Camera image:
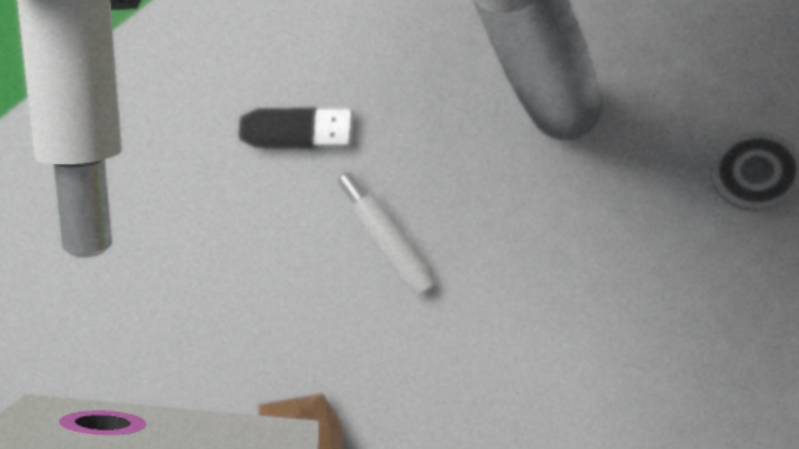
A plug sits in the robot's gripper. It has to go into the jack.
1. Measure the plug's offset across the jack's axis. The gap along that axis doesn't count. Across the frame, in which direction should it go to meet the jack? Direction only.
right
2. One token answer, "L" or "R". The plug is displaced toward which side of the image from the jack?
L
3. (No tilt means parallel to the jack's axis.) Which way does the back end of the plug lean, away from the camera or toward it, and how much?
Toward the camera, 14 degrees.
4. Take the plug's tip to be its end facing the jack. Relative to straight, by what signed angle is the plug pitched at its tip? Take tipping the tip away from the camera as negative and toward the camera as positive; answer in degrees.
-14°
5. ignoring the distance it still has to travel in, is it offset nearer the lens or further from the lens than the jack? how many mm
further from the lens, 3.6 mm
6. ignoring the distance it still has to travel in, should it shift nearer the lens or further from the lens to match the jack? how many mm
nearer the lens, 3.6 mm
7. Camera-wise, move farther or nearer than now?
Nearer
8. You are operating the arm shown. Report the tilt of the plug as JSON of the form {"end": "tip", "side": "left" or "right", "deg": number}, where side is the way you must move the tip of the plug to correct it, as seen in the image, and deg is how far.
{"end": "tip", "side": "left", "deg": 7}
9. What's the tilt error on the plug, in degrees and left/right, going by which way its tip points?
7° right
